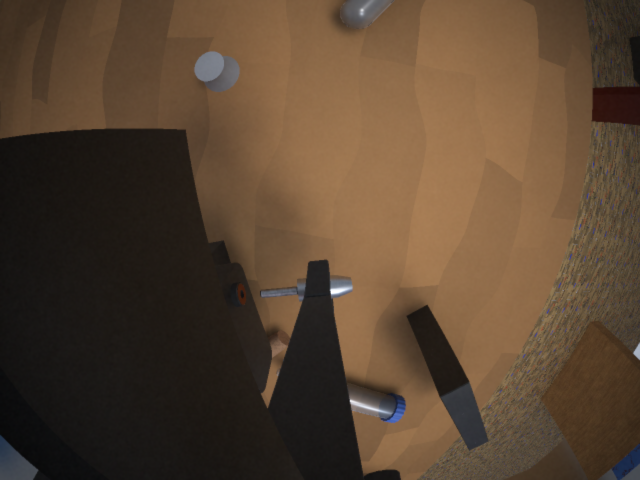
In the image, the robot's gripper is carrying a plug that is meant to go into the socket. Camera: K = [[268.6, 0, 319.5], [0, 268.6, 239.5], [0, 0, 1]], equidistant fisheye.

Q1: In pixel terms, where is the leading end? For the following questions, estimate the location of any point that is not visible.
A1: (260, 293)

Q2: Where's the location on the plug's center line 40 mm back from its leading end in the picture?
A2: (344, 285)

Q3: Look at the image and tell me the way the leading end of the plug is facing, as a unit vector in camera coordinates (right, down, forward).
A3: [-0.99, 0.10, -0.05]

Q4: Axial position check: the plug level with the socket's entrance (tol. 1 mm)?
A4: No

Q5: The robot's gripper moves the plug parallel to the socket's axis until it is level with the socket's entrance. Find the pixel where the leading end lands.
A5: (241, 296)

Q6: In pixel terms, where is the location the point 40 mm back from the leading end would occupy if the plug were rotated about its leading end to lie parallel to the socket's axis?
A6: (344, 281)

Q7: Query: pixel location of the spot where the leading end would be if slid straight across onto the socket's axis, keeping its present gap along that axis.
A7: (261, 291)

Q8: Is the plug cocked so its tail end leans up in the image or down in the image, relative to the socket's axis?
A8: Down

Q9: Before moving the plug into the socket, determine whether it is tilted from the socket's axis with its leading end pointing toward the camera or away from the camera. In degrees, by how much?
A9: Toward, 7.9°

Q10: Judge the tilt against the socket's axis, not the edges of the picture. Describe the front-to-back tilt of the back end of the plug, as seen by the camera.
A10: Leaning away from the camera

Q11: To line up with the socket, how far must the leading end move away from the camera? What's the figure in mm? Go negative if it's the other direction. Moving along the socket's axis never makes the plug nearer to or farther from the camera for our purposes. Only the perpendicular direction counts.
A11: 1.6
